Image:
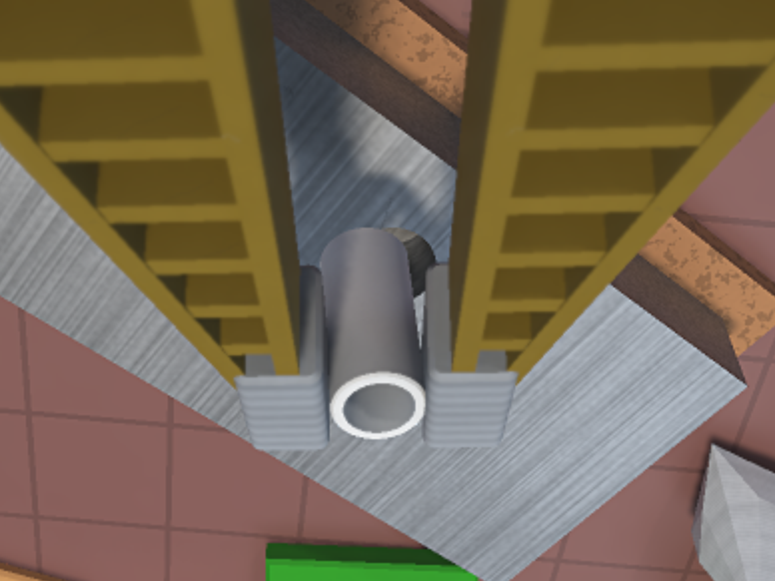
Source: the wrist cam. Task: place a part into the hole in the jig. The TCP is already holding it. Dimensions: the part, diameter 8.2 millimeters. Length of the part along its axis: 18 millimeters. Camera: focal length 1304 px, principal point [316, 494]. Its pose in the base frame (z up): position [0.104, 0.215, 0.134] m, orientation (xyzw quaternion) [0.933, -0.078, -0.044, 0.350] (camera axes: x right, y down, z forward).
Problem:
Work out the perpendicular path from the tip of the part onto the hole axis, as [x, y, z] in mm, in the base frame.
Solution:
[1.8, -7.5, 0.0]
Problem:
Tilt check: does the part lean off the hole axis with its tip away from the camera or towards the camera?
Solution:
Towards
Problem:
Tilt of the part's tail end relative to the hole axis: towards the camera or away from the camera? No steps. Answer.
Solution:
Away
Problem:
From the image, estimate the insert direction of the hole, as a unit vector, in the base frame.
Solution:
[0.00, 0.00, -1.00]
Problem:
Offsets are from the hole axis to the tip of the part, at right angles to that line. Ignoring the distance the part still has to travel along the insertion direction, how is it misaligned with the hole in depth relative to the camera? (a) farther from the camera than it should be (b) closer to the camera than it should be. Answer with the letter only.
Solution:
b
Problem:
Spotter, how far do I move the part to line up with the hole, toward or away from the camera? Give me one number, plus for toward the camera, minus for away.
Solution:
-7.2 mm
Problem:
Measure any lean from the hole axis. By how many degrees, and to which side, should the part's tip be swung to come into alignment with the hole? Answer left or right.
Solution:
4 degrees, right
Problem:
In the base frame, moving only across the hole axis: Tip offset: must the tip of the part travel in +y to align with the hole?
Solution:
No
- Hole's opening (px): [392, 266]
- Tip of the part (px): [363, 262]
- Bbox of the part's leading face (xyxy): [319, 227, 407, 295]
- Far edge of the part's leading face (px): [364, 295]
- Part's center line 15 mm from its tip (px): [376, 378]
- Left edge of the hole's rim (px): [348, 267]
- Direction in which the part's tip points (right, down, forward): [-0.05, -0.78, 0.63]
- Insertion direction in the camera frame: [0.03, -0.66, 0.75]
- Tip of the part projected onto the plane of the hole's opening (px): [363, 204]
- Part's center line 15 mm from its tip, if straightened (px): [363, 355]
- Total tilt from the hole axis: 11°
